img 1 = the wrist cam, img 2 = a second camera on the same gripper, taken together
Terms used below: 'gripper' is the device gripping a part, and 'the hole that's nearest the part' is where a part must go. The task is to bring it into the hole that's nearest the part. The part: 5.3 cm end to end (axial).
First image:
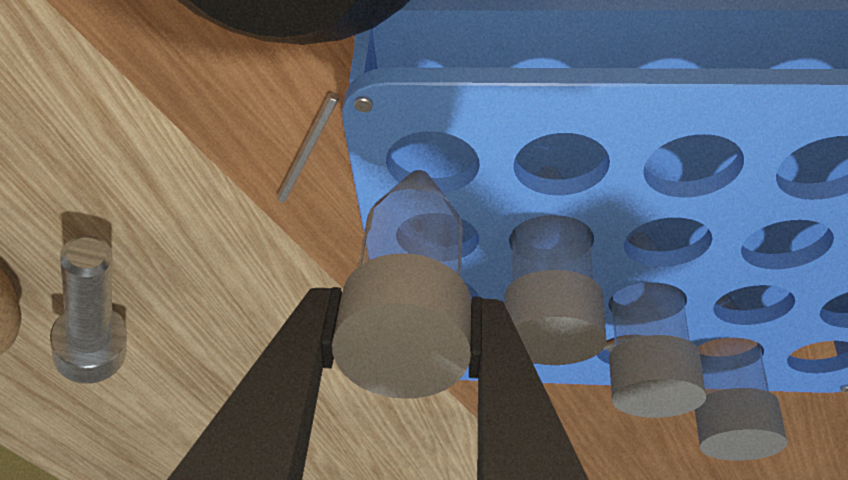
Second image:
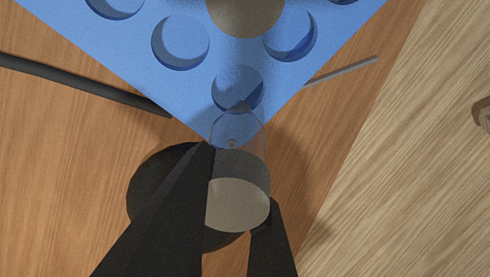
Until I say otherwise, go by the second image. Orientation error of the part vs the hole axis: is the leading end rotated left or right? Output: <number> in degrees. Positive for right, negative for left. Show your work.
Leading end at [240, 105]
50 mm back along its center line: [230, 198]
If it were straight, that would be at [264, 174]
The difference has a component of 39.9 px left
At about 3.29 px/mm, that's 39.9 / 3.29 = 12.1 mm
Its tail end leans asin(12.1 / 50) = 14° that way, so its leading end points right
So: 14
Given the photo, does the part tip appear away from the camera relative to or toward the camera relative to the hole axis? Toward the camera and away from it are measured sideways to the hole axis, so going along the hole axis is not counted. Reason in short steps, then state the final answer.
The second image: leading end at [240, 105], hole at [238, 90]
The first image: leading end at [419, 179], hole at [432, 163]
Let g be the gap along the axis, d the offset away from the second image's camera, and s the offset to the right in the second image
s ≈ -1.0 mm
In the second image it looks 6.0 mm out along the axis: 0.4 g + 0.92 d + 0.01 s = 6.0
In the first image it looks 3.6 mm out along the axis: 0.76 g - 0.27 d + 0.6 s = 3.6
Solving: g = 6.8 mm, d = 3.6 mm
So: away
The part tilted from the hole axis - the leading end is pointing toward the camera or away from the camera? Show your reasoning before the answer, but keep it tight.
Leading end at [240, 105]
50 mm back along its center line: [230, 198]
If it were straight, that would be at [264, 174]
The difference has a component of 15.4 px away from the camera
At about 2.7 px/mm, that's 15.4 / 2.7 = 5.7 mm
Its tail end leans asin(5.7 / 50) = 7° that way, so its leading end points toward the camera
So: toward
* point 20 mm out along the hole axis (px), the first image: [427, 233]
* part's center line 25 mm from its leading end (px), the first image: [411, 249]
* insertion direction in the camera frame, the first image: [0.06, -0.81, 0.58]
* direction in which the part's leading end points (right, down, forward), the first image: [0.05, -0.63, 0.78]
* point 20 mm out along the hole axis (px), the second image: [245, 111]
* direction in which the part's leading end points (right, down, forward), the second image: [0.05, -0.63, 0.78]
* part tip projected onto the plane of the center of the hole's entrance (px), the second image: [238, 98]
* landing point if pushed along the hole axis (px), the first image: [421, 156]
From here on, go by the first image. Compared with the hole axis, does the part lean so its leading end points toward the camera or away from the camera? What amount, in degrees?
16° away
